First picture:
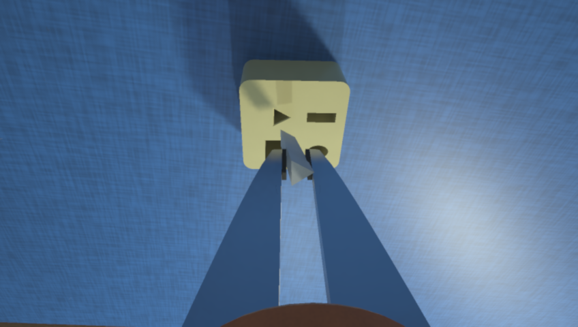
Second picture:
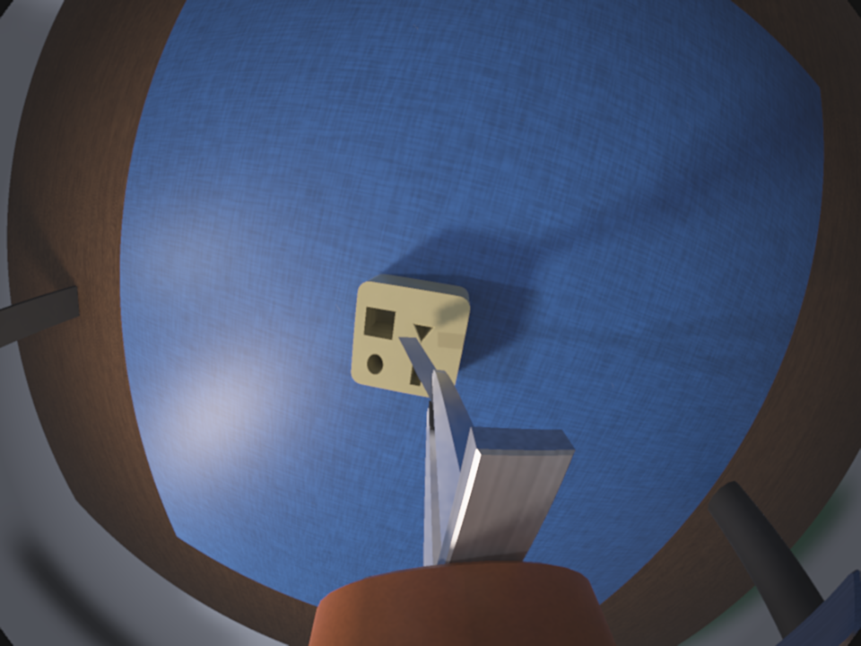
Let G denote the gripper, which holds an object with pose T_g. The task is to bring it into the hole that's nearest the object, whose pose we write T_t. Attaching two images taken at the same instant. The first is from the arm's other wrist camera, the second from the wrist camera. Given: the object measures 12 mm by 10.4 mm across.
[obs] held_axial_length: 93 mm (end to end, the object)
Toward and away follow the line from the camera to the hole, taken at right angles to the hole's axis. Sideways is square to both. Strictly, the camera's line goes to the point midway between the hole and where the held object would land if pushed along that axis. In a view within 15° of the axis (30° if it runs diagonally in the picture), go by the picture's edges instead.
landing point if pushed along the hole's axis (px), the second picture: (409, 335)
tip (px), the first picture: (285, 137)
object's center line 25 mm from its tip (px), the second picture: (416, 359)
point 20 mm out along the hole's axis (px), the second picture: (419, 340)

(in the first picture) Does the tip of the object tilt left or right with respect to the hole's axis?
left

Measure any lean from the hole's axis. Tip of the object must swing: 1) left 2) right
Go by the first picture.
2
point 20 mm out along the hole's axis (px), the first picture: (279, 131)

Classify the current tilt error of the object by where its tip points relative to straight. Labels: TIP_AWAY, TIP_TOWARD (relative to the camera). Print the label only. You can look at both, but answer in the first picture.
TIP_AWAY

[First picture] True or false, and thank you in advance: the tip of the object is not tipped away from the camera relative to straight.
False
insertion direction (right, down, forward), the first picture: [-0.04, -0.60, 0.80]
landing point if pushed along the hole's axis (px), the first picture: (284, 127)
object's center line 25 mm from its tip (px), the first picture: (288, 144)
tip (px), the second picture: (406, 342)

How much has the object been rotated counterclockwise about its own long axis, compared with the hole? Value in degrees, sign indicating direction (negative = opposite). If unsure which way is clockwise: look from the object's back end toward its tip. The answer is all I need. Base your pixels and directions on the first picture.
2

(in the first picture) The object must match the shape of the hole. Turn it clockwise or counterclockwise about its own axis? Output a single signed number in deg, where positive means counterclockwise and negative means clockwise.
-2
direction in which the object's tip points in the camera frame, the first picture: [-0.08, -0.25, 0.96]
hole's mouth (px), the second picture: (423, 331)
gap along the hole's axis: 14 mm

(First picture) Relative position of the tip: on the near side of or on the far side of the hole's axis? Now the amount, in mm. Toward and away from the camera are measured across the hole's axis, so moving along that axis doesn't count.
9 mm to the far side

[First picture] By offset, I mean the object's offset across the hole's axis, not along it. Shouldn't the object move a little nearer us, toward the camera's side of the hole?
Yes
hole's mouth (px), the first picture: (279, 117)
